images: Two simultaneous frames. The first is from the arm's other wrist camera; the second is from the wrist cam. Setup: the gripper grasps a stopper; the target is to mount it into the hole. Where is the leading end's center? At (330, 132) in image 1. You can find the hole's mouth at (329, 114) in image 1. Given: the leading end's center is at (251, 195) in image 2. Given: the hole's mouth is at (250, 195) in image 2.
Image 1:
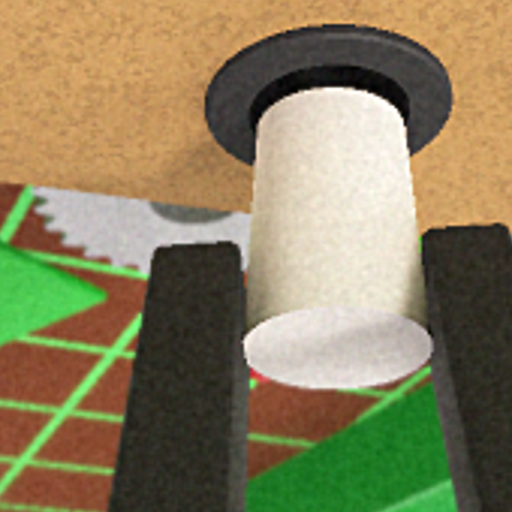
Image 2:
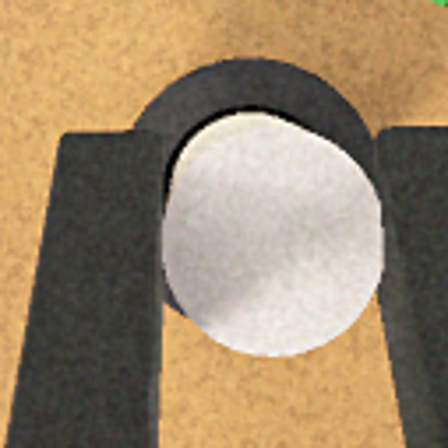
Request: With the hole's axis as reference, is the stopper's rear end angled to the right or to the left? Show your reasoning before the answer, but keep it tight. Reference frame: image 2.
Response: Leading end at (251, 195)
20 mm back along its center line: (269, 231)
If it were straight, that would be at (259, 230)
The difference has a component of 10.3 px to the right
At about 12.57 px/mm, that's 10.3 / 12.57 = 0.8 mm
Its rear end leans asin(0.8 / 20) = 2° that way, so its leading end points to the left
=> right
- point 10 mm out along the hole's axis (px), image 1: (335, 196)
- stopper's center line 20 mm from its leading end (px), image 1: (335, 310)
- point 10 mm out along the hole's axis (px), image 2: (254, 210)
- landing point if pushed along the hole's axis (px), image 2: (250, 192)
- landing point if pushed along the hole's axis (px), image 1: (329, 116)

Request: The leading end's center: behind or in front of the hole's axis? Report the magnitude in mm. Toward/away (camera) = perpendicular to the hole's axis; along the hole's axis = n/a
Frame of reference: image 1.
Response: behind, 0.3 mm

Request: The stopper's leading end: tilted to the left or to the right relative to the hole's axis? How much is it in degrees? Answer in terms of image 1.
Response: right, 2 deg

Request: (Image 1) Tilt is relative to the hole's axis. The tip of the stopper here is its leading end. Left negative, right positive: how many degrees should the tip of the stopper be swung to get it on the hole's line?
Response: -2°

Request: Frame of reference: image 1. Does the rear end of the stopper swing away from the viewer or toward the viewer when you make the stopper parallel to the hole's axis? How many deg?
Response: 0 deg
